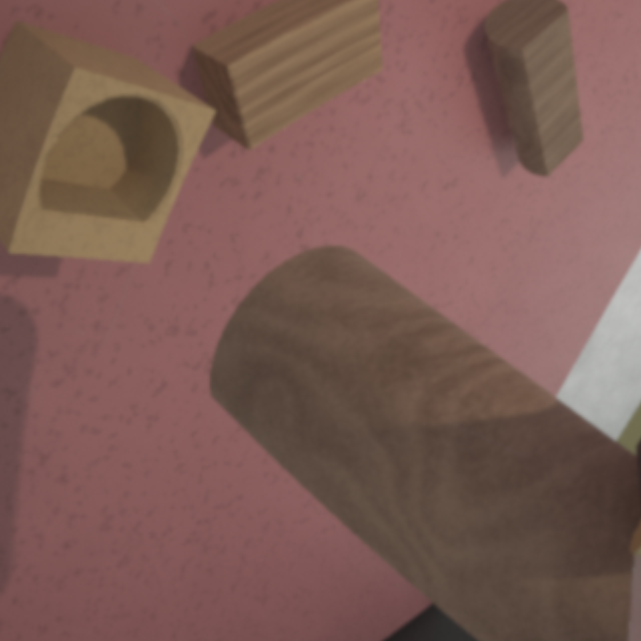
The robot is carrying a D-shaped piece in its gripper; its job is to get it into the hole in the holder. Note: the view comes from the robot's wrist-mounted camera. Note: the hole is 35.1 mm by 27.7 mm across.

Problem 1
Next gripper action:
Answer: It's lined up and straight, so slide it straight in.
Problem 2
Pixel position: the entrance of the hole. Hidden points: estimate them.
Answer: (113, 175)
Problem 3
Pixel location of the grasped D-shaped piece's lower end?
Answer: (296, 340)
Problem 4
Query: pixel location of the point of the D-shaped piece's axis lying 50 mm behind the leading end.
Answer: (534, 535)
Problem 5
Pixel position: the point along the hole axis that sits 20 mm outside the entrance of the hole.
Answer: (152, 212)
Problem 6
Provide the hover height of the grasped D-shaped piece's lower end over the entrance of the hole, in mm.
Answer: 69 mm
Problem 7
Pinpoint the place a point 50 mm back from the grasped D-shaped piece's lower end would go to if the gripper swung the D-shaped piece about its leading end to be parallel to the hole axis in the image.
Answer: (534, 535)
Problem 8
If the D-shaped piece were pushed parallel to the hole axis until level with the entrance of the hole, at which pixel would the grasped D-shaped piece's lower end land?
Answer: (113, 174)
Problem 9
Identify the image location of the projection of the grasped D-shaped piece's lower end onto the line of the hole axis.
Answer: (295, 341)
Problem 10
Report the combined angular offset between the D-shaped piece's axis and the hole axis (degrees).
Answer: 0.1°
